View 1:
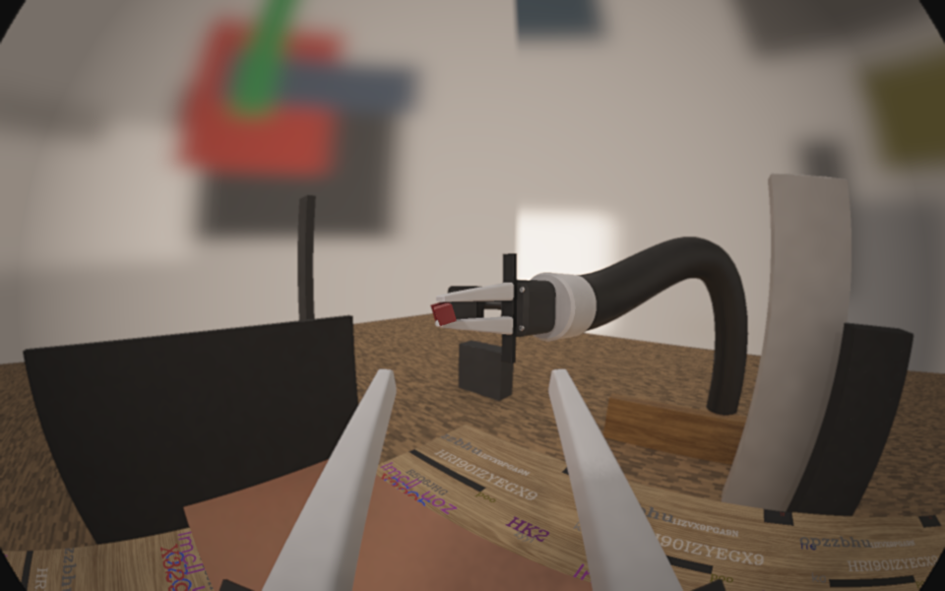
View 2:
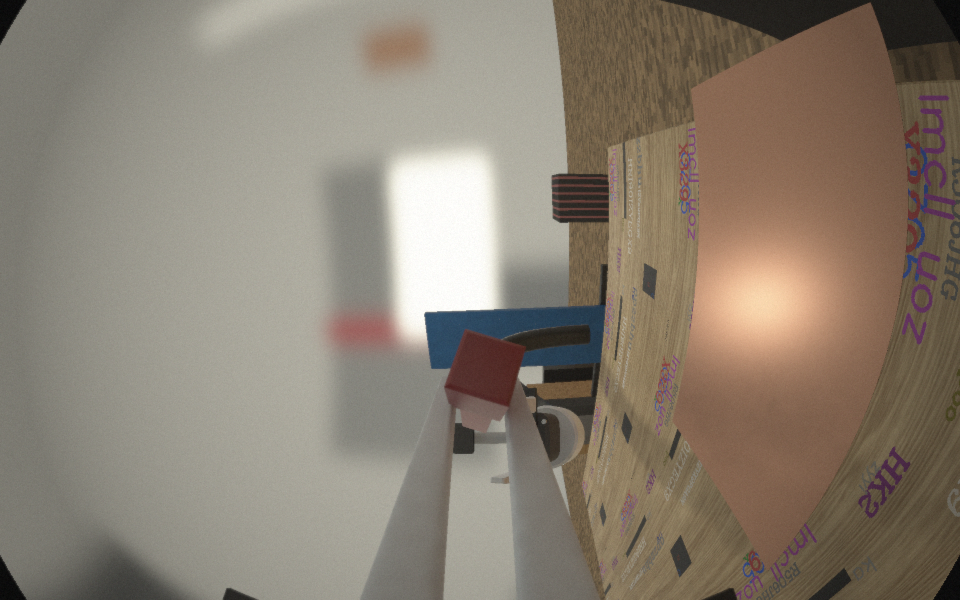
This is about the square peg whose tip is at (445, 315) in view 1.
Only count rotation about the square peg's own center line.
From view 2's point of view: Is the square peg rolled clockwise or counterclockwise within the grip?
Clockwise

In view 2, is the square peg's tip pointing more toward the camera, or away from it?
Away

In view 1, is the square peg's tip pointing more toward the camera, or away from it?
Toward
